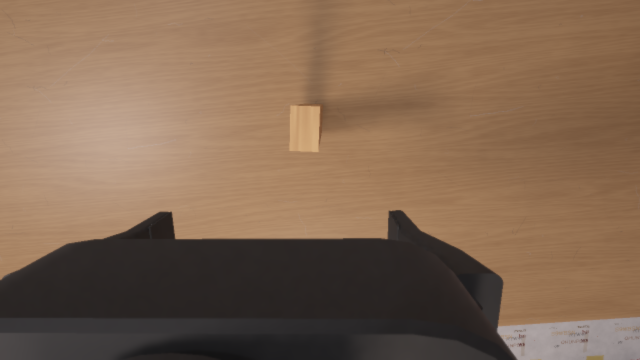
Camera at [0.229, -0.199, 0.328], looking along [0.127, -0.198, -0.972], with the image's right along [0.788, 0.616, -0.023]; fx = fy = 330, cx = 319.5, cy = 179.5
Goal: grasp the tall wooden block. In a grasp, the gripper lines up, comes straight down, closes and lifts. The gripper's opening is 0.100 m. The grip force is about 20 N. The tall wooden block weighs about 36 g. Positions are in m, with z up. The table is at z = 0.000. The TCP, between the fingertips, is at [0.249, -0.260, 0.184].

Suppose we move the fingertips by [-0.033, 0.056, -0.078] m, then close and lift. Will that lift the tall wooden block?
Yes
